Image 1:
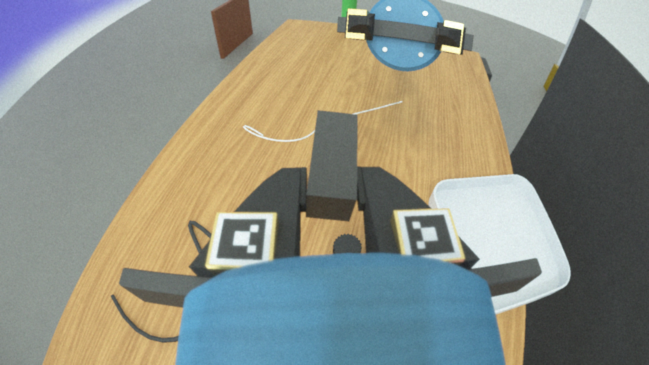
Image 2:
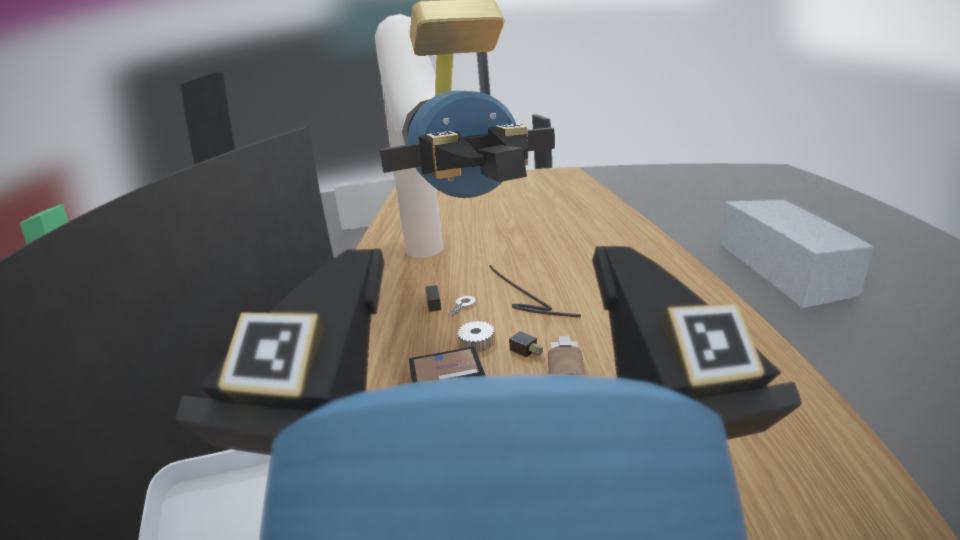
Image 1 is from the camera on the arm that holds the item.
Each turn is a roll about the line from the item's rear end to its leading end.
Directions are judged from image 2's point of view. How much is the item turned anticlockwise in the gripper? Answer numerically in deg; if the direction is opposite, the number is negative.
4

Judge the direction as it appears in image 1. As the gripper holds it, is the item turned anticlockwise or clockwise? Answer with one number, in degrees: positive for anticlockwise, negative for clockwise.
-4
